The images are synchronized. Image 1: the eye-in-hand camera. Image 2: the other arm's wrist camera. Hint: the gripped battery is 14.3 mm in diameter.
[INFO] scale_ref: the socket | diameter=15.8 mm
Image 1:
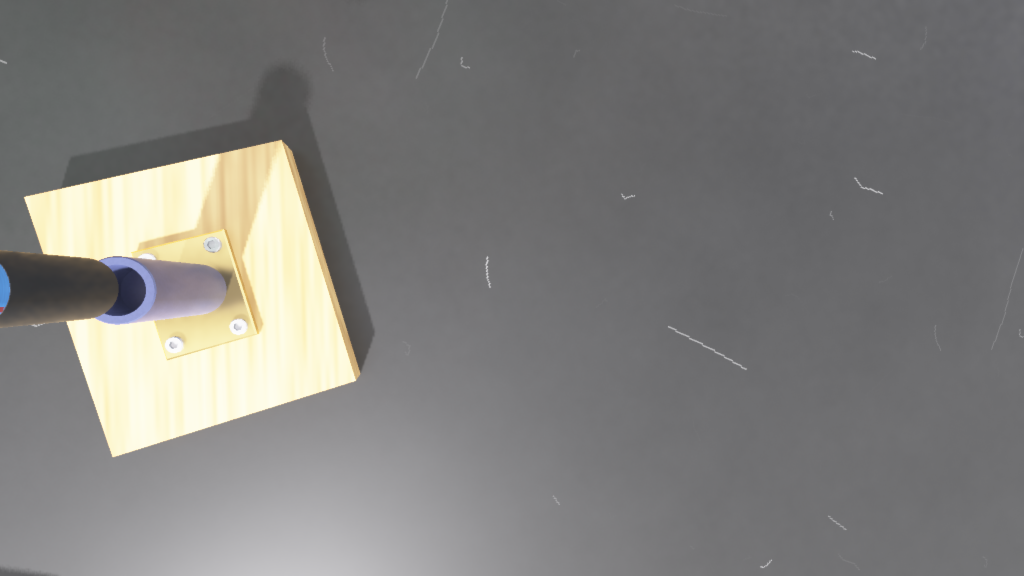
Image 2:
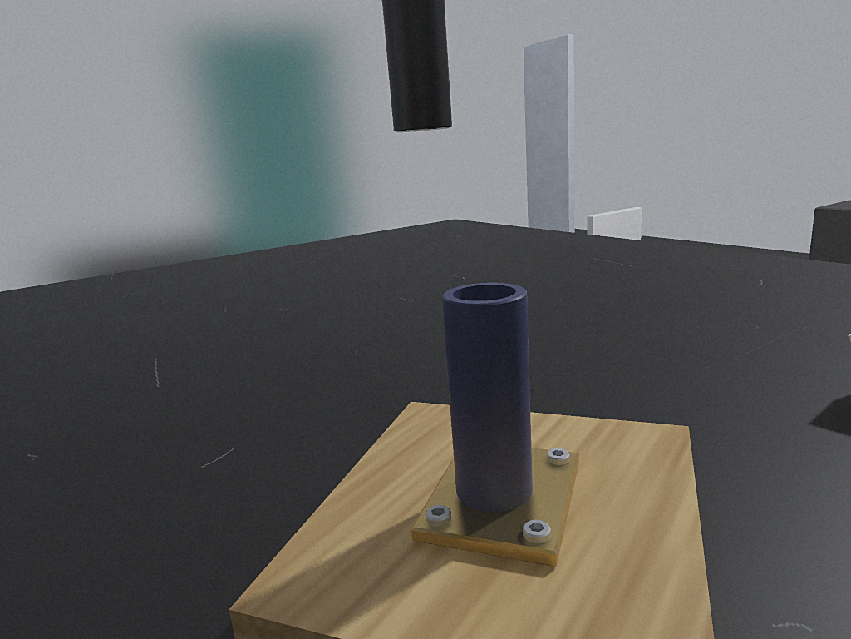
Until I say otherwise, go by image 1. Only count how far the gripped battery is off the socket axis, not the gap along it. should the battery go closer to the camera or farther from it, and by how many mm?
farther from the camera, 15 mm
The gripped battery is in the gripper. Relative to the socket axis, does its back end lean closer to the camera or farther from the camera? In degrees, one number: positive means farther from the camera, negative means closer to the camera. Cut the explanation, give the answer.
0
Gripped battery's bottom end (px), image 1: [84, 288]
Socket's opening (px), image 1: [117, 290]
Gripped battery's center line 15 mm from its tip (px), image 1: [34, 288]
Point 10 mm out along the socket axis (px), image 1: [95, 290]
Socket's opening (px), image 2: [484, 292]
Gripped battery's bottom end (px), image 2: [423, 130]
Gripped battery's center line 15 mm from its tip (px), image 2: [418, 63]
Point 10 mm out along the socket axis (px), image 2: [482, 252]
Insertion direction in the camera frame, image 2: [0.08, 0.95, 0.29]
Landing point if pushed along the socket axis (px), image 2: [435, 288]
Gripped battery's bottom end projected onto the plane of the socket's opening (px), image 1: [170, 288]
